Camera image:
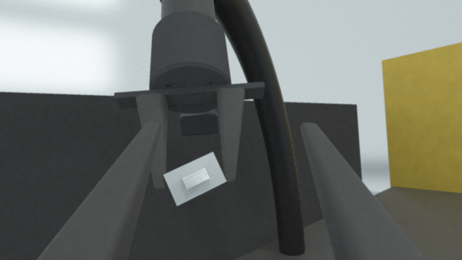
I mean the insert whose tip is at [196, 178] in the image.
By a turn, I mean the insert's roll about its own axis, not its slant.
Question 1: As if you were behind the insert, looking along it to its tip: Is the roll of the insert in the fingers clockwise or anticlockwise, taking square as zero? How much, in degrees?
clockwise, 20°
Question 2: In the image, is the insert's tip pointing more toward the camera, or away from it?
toward
